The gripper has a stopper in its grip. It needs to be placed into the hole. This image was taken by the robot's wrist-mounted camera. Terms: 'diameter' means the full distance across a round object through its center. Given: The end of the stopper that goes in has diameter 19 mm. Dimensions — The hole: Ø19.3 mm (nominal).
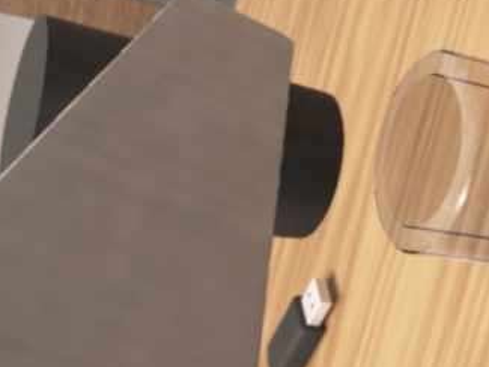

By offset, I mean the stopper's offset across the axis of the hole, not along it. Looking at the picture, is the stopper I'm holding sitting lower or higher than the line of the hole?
lower
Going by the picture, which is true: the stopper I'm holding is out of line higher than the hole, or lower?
lower
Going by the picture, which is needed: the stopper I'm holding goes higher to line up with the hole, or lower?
higher
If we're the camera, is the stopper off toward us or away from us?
away from us
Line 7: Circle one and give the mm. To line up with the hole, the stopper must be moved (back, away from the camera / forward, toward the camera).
Forward, toward the camera, 1 mm
